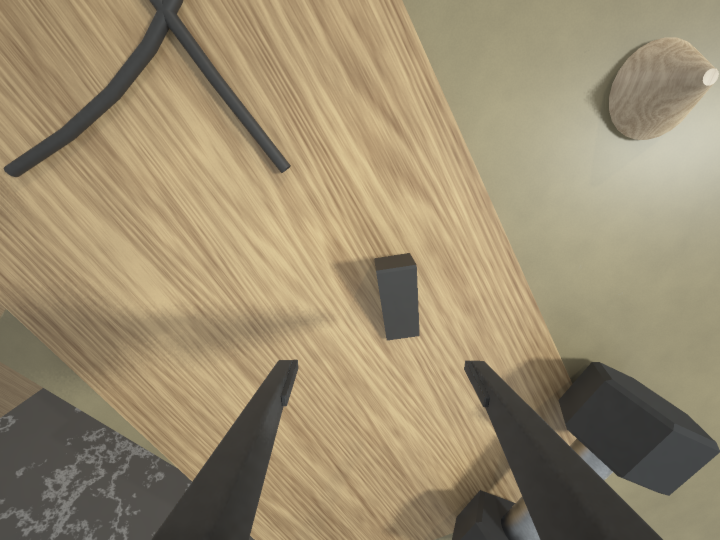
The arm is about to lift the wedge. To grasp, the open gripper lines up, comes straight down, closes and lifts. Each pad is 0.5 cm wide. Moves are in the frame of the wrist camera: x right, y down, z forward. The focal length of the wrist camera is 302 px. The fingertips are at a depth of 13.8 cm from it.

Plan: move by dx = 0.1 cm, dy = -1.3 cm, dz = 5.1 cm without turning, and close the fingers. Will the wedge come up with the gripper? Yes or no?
No

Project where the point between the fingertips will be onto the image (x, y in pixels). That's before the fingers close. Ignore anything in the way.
(377, 317)

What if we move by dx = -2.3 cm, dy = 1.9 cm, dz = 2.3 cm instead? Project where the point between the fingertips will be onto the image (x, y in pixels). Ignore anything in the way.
(334, 387)

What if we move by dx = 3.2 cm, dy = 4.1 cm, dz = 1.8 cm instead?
(440, 432)

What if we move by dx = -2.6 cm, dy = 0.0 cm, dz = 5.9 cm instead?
(334, 336)

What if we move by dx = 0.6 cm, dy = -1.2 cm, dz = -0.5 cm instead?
(396, 340)
